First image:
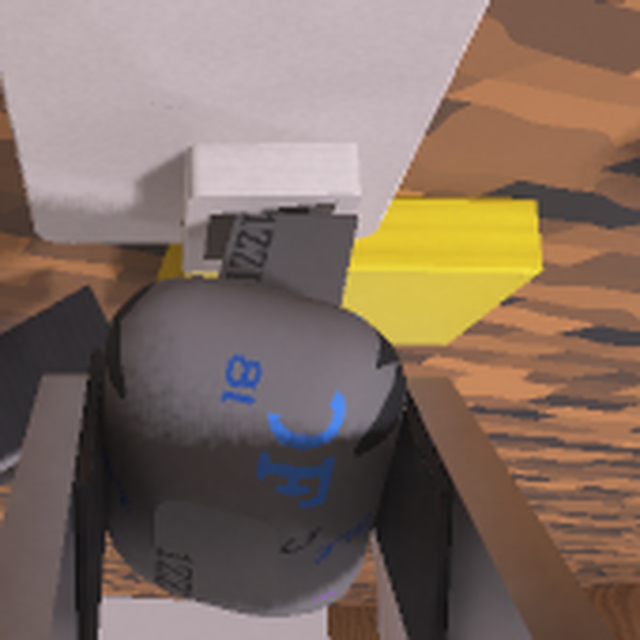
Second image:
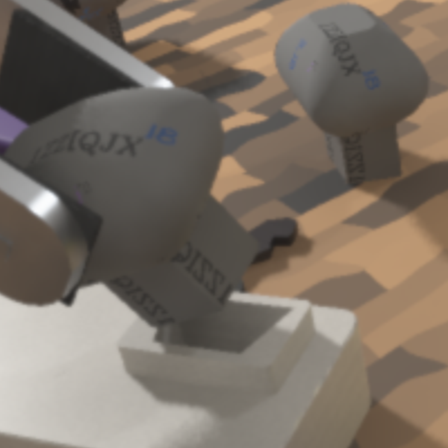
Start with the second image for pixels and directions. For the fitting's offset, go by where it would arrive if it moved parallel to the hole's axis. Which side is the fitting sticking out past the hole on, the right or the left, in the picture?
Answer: left
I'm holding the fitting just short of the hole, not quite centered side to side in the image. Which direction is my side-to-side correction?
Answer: Rightward.
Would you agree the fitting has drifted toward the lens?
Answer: No
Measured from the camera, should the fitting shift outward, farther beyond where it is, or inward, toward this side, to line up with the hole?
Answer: Inward
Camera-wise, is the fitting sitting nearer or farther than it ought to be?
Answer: farther
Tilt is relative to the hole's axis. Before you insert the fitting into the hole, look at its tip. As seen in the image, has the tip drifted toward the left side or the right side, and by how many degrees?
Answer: The right side, 28 degrees
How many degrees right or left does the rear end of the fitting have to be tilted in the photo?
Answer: 28° right.
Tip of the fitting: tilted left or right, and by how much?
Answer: Right by 28°
